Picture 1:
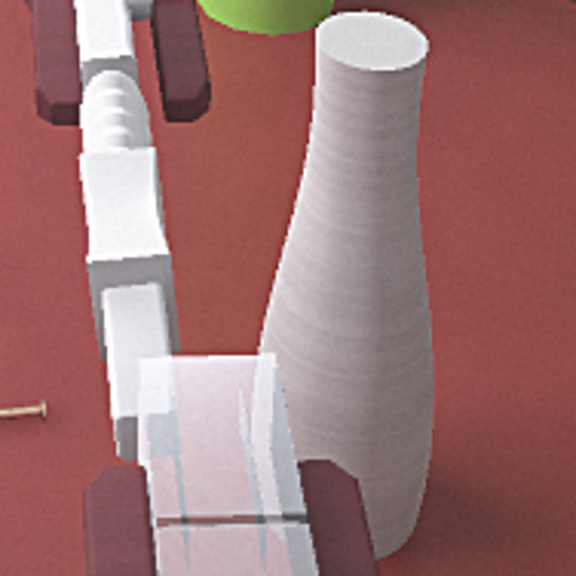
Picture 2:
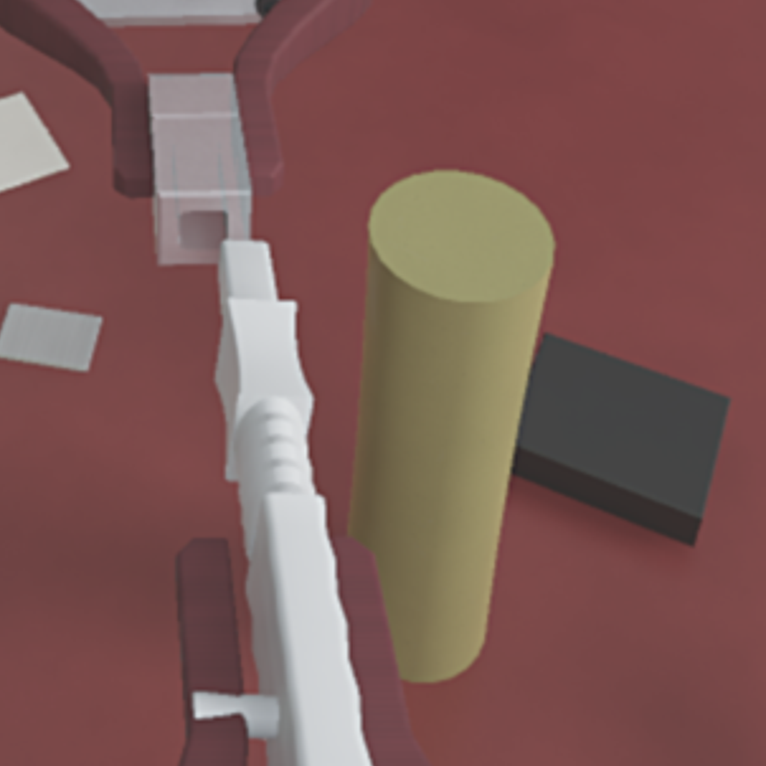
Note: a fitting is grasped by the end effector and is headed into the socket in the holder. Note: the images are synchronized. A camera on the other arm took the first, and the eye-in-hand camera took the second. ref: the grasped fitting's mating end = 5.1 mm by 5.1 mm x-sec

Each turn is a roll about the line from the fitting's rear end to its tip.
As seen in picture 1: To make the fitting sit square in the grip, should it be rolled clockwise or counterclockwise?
clockwise
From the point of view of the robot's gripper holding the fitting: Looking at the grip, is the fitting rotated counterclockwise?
no
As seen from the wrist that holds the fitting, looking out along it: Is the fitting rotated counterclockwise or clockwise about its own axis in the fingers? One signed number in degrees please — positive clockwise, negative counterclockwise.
5.5
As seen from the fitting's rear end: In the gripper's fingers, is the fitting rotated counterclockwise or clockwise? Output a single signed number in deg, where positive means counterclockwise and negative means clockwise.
-5.5
